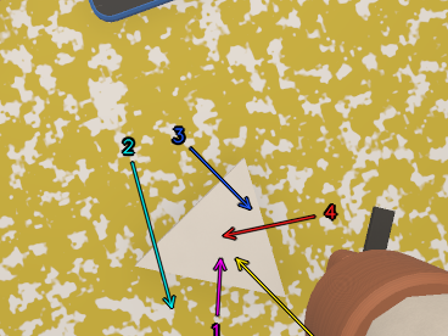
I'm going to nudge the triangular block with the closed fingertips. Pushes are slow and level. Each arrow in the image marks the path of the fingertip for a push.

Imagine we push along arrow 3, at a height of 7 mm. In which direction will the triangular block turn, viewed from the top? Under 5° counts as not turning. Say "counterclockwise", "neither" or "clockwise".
clockwise
